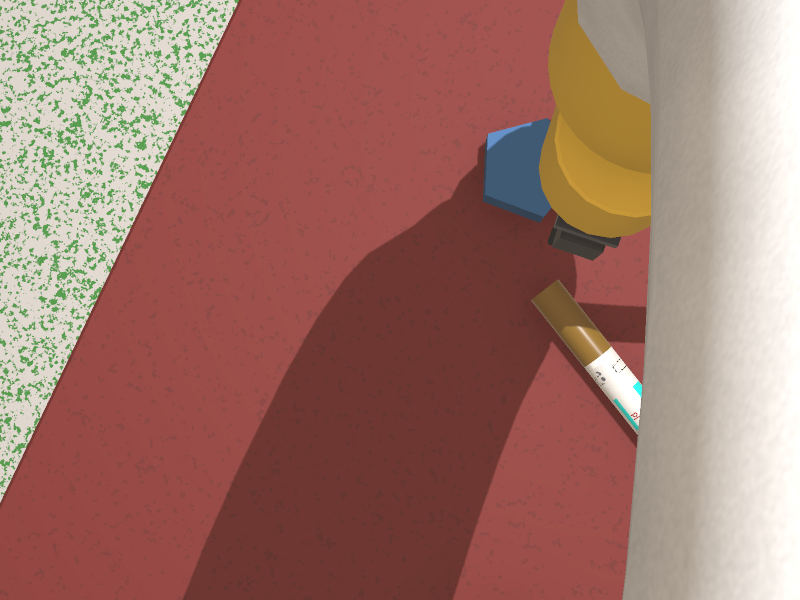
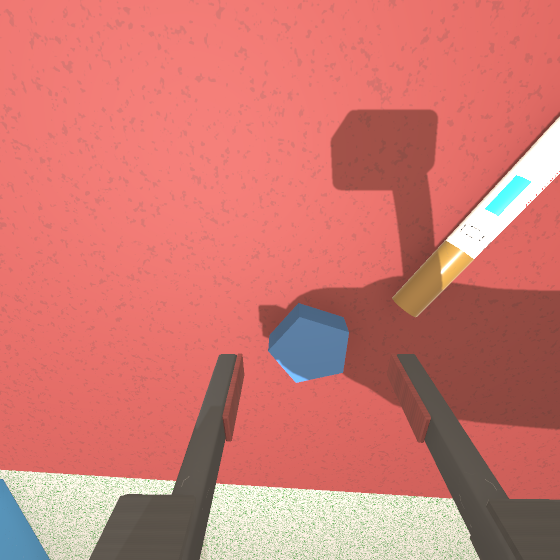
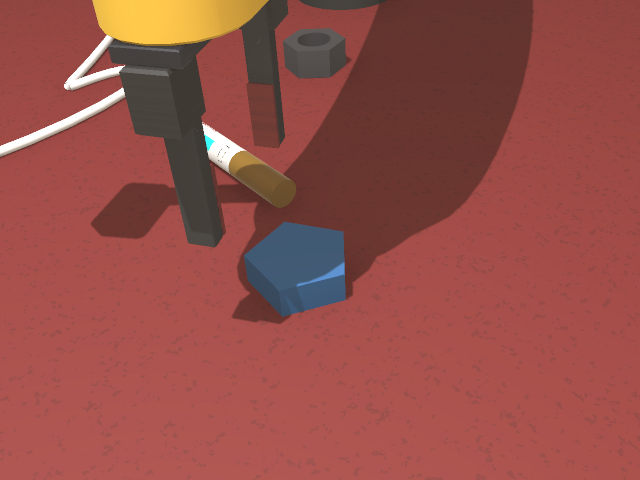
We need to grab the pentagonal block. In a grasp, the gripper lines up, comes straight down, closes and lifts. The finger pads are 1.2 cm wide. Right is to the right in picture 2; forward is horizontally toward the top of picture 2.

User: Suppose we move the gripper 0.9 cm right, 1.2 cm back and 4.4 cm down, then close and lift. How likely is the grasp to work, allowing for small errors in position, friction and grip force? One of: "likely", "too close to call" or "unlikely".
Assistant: too close to call
